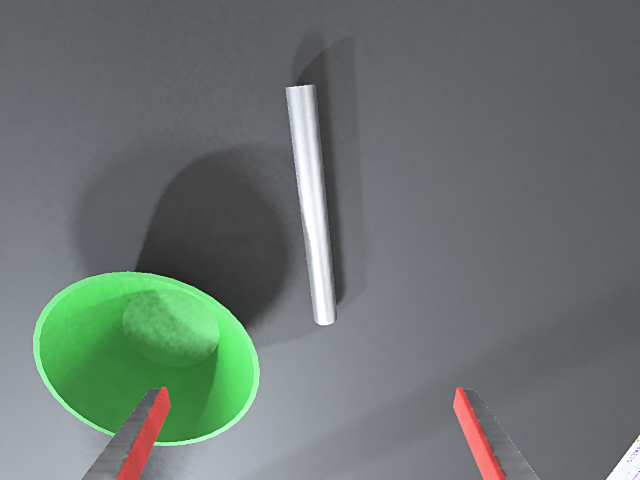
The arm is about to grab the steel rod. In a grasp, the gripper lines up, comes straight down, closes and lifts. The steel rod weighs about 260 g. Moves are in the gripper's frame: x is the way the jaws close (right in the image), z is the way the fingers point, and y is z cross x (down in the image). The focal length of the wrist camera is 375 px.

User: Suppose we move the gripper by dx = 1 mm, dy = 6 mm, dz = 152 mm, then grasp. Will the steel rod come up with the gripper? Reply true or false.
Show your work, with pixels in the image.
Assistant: Open fingertips: [256, 216] and [373, 217]
Their height above the table: 6 mm
Way in: clear.
The fingers overlap it by 10 mm from their tips.
Width at the pads: 16 mm
Once gripped, the pads press on it about 5° from head-on.
Weight: about 260 g
Center of mass: [314, 216], 1 mm horizontally from the middle of where it's gripped
The pads can hold that.
Answer: true

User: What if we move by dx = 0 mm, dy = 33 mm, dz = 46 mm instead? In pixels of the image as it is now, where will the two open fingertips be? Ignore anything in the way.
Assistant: [221, 369] and [403, 369]

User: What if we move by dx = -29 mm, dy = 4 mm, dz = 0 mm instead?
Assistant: [60, 407] and [344, 408]

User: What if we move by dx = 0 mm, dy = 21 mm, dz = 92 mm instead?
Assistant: [240, 285] and [386, 285]

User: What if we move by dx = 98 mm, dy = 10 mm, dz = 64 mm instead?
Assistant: [456, 296] and [627, 297]

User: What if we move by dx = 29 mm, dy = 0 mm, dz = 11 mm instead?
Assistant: [284, 366] and [540, 366]

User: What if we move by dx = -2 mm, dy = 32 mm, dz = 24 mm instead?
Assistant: [199, 412] and [411, 412]

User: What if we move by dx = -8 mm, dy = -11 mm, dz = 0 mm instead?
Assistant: [128, 361] and [429, 362]

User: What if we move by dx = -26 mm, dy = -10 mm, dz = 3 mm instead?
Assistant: [65, 354] and [357, 355]
